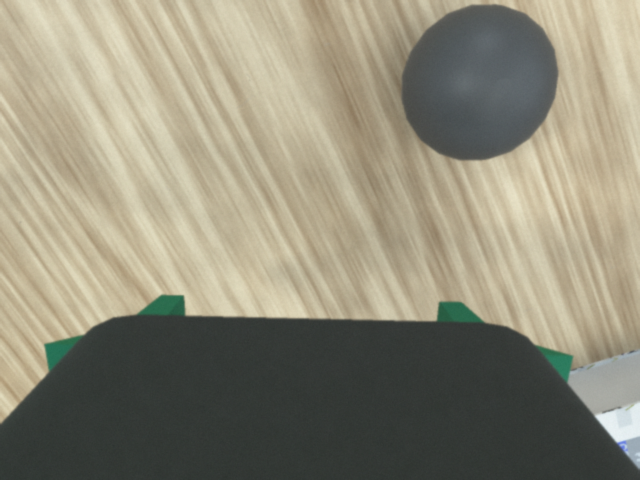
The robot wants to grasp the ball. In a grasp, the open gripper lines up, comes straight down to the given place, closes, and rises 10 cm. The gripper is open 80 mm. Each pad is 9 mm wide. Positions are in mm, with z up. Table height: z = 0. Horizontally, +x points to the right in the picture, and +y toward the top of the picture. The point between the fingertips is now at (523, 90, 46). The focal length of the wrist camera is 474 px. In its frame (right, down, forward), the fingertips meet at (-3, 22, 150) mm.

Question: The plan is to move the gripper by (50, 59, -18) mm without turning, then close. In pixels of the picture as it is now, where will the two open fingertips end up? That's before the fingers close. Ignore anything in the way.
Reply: (344, 110) and (597, 117)

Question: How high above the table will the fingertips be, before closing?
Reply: 28 mm

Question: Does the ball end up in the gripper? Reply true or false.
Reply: true
